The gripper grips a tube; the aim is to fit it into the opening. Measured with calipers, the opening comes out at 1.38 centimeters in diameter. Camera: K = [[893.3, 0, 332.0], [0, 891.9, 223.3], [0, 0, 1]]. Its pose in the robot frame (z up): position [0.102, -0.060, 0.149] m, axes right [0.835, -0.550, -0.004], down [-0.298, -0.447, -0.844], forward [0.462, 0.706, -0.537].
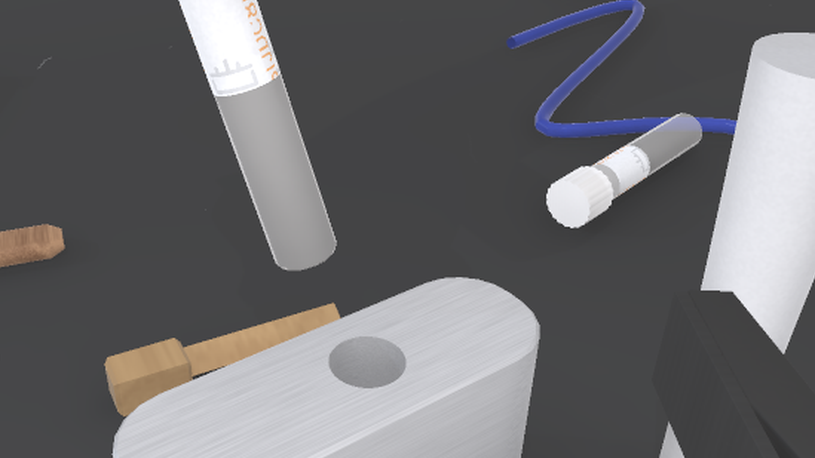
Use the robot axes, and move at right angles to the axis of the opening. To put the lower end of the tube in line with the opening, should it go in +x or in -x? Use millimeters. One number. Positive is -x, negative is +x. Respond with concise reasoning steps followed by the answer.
Move right ≈ 11.1 mm, along [0.83, -0.55, 0.00]
Move away from the camera ≈ -22.3 mm, along [0.55, 0.83, 0.00]
x: 11.1 × 0.83 + -22.3 × 0.55 = -3.1 mm
So: 3.1
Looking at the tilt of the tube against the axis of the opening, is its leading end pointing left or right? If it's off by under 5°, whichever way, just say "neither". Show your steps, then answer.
Leading end at [307, 255]
30 mm back along its center line: [257, 113]
If it were straight, that would be at [303, 114]
The difference has a component of 47.7 px left
At about 5.61 px/mm, that's 47.7 / 5.61 = 8.5 mm
Its tail end leans asin(8.5 / 30) = 16° that way, so its leading end points right
So: Right
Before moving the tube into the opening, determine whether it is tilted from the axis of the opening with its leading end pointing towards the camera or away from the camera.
Towards
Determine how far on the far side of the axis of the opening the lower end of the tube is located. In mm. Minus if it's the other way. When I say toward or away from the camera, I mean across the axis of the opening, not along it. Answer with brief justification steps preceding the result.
Leading end at [307, 255], opening at [367, 361]
Gap along the axis ≈ 7.6 mm
Pushed straight in, it lands at [307, 286]
Its miss has a component of 74.5 px away from the camera
Scale that way ≈ 3.35 px/mm
Offset = 74.5 / 3.35 = 22.2 mm
So: 22.2
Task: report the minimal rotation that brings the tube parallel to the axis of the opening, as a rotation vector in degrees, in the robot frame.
[15, 10, 0]
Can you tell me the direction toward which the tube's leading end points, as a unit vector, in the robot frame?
[0.17, -0.26, -0.95]
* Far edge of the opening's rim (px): [366, 336]
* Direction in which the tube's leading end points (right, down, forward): [0.29, 0.87, 0.41]
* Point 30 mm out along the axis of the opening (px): [370, 218]
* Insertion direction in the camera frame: [0.00, 0.84, 0.54]
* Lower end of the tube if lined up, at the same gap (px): [368, 328]
